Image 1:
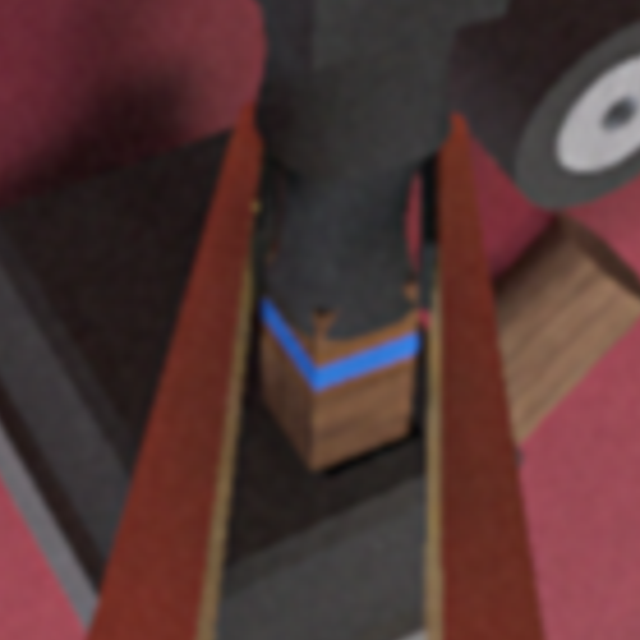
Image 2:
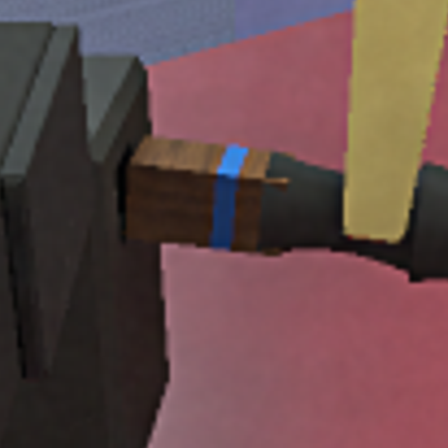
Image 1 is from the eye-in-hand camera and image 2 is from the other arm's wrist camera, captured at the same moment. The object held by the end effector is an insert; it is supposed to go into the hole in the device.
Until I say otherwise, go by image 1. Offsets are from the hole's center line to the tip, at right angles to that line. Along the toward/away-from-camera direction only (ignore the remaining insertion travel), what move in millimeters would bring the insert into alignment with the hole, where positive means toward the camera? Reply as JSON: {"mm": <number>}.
{"mm": -1}
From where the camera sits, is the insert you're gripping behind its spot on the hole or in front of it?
In front
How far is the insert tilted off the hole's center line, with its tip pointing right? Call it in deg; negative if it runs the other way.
4
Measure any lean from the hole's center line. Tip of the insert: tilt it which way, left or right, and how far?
4° to the left
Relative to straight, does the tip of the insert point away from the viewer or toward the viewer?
toward
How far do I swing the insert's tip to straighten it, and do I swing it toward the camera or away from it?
6°, away from the camera
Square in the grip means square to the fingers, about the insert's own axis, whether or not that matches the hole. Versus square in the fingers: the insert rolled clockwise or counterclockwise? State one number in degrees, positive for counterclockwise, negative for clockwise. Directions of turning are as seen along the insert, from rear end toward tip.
31
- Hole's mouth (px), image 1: (346, 415)
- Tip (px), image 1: (333, 418)
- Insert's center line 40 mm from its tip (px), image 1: (354, 94)
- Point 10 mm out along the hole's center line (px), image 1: (357, 351)
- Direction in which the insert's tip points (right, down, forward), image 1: [-0.07, 0.80, 0.59]
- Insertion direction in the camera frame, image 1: [-0.12, 0.73, 0.67]
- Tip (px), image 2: (134, 185)
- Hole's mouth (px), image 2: (126, 192)
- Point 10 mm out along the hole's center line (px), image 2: (202, 193)
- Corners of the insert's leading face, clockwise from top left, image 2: (144, 137), (139, 206), (124, 235), (129, 163)
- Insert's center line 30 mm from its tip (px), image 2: (361, 214)
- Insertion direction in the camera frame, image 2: [-1.00, -0.01, 0.06]
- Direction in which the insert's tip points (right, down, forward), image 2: [-0.99, -0.12, 0.03]
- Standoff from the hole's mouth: 1 mm
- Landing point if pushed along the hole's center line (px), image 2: (128, 185)
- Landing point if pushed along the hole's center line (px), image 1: (332, 422)
